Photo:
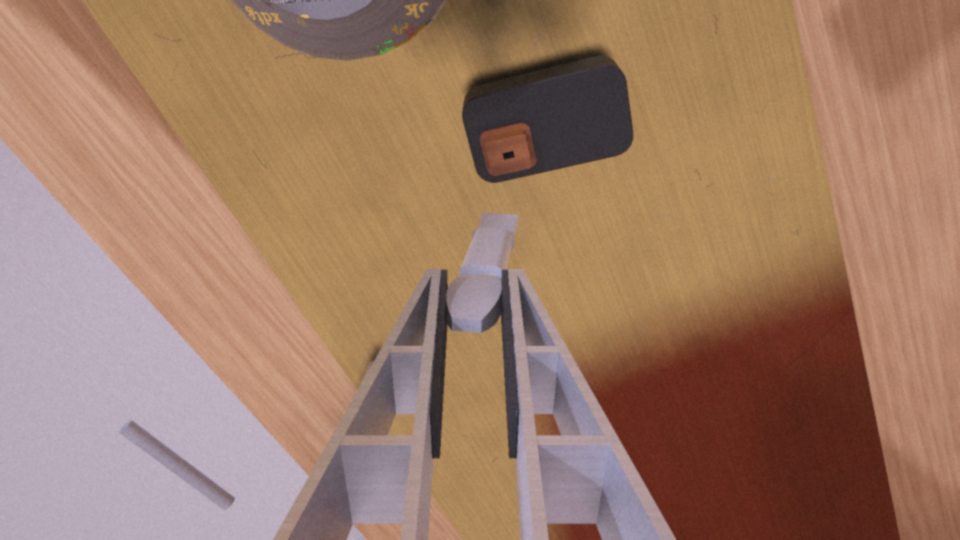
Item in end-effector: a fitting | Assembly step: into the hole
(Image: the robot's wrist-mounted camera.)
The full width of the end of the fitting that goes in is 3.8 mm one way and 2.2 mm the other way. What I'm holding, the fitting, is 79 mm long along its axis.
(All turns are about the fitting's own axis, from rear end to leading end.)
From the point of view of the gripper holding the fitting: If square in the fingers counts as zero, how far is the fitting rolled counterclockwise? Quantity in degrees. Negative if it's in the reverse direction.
-0.8
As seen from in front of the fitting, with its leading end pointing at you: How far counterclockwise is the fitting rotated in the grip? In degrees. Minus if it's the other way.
+0.8
